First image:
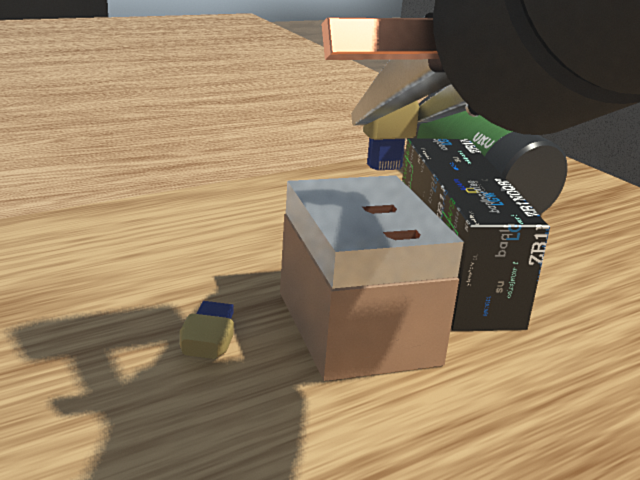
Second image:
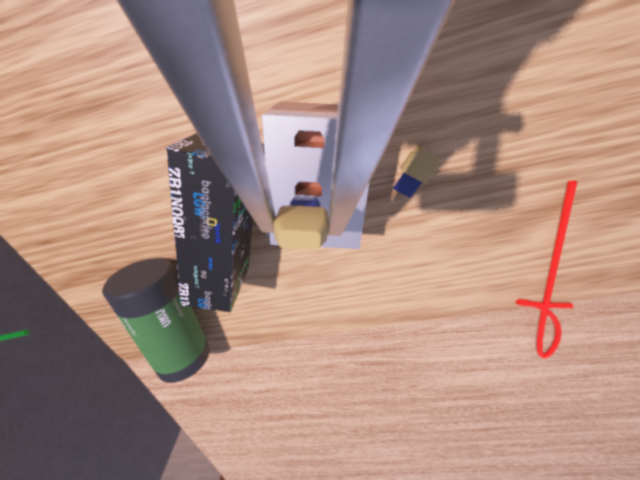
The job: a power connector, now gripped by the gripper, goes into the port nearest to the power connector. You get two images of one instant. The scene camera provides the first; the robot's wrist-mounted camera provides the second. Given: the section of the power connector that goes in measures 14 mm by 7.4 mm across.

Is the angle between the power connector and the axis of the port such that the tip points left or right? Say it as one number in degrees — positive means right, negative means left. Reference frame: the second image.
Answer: 0
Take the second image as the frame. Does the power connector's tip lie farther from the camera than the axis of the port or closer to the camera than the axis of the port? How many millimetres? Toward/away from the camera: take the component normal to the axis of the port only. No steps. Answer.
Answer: Closer, 0.2 mm
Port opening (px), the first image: (380, 209)
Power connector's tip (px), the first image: (385, 166)
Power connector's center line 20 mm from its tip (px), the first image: (390, 120)
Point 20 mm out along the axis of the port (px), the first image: (385, 164)
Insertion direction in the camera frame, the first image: [-0.07, 0.90, 0.44]
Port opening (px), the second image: (308, 188)
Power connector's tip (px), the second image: (305, 203)
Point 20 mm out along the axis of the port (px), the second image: (305, 204)
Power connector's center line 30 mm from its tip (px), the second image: (299, 236)
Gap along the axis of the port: 19.1 mm
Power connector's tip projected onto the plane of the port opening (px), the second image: (308, 188)
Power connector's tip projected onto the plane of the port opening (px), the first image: (380, 209)
